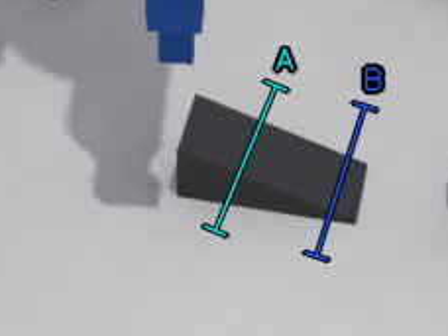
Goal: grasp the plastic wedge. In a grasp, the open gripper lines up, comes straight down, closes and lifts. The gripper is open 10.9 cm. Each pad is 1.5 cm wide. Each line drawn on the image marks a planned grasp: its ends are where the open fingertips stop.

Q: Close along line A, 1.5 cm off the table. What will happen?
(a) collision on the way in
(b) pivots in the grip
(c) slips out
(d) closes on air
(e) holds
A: e
